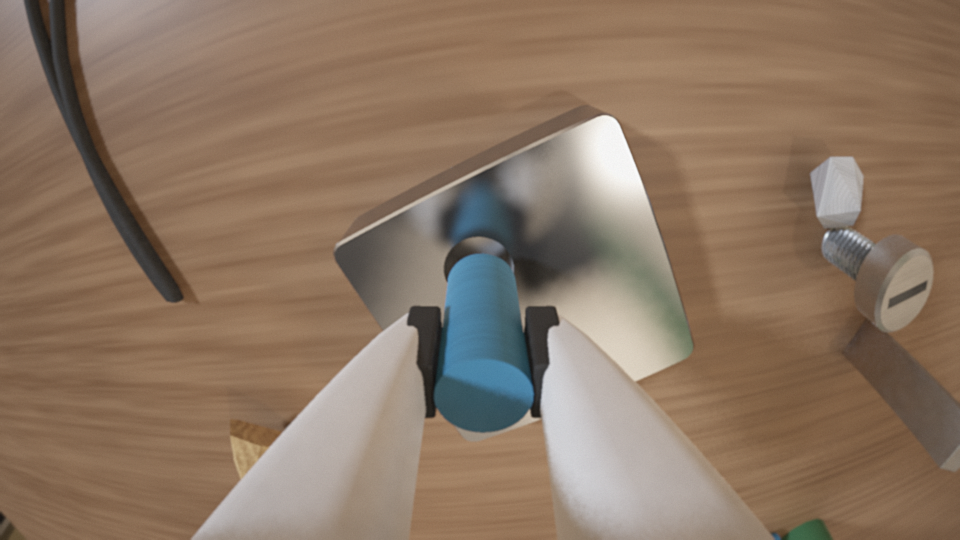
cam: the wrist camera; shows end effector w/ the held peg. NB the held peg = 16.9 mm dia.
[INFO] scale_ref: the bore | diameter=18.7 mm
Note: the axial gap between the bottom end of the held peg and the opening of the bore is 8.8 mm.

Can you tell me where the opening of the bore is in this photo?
[478, 269]
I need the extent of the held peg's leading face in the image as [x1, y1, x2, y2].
[447, 253, 515, 313]
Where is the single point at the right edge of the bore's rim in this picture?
[513, 270]
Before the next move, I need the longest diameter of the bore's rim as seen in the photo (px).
70
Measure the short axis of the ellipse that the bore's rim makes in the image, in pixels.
63
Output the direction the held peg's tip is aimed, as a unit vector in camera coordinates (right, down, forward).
[-0.01, -0.44, 0.90]
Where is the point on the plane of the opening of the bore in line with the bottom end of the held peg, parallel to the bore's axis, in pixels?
[481, 269]
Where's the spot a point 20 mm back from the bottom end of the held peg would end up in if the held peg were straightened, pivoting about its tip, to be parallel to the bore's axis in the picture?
[481, 328]
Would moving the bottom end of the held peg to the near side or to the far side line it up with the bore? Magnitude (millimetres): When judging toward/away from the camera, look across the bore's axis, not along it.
0.1 mm to the far side
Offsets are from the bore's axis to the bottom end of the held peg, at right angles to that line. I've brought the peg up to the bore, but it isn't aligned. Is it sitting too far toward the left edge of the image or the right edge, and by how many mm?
The right edge, 0.9 mm
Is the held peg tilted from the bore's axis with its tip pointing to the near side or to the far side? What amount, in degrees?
0°
